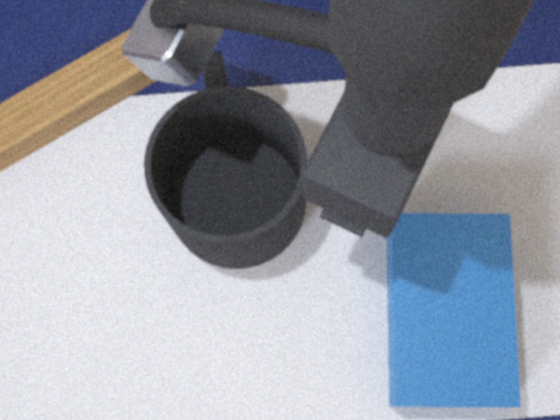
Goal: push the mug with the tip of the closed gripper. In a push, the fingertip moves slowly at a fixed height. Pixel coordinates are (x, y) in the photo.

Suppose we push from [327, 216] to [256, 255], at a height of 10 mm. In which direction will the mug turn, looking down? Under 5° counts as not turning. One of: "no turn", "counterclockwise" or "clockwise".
clockwise
